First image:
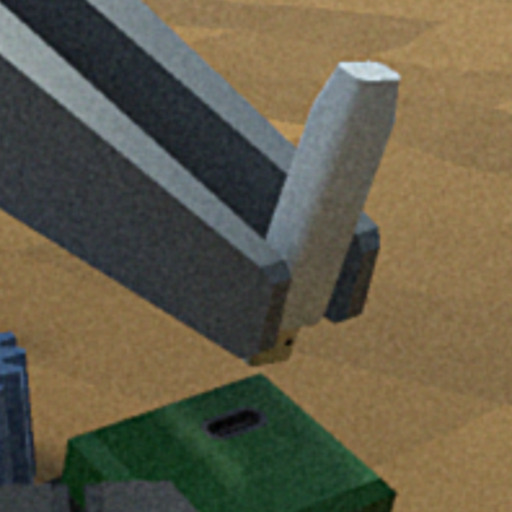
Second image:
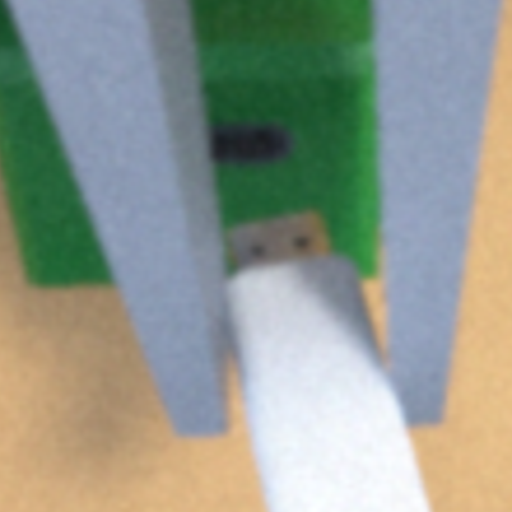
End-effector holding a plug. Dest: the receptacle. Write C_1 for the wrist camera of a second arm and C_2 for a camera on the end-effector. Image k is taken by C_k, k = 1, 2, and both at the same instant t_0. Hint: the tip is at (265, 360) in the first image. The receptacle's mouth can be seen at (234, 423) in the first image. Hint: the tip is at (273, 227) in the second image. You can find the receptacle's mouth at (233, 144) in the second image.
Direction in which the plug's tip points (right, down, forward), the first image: [-0.30, 0.84, 0.46]
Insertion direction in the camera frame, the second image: [-0.02, -0.87, 0.48]
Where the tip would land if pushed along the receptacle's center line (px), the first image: (252, 415)
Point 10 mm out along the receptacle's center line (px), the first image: (247, 365)
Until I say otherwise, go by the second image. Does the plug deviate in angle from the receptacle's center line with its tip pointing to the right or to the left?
Left
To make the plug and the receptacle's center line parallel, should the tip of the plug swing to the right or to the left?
Right
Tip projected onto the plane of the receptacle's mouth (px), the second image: (272, 142)
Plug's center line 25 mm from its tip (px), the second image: (334, 461)
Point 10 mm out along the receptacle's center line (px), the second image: (233, 232)
